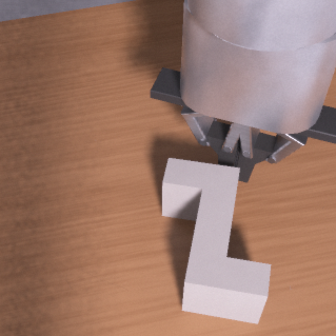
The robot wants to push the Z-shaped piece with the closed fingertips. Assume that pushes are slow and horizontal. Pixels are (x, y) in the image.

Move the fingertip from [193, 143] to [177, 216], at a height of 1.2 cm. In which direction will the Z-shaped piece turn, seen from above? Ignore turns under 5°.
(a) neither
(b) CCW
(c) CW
b
